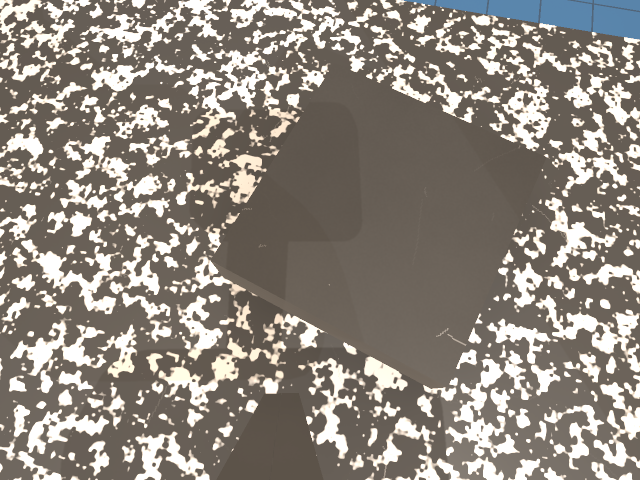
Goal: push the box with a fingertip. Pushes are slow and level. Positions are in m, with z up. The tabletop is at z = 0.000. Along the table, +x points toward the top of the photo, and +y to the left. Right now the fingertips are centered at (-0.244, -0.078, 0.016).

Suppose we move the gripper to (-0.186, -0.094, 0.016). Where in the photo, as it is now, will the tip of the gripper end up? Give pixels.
(334, 213)

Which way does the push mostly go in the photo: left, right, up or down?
up

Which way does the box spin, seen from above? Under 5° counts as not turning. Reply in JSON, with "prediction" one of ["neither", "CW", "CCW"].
{"prediction": "CW"}
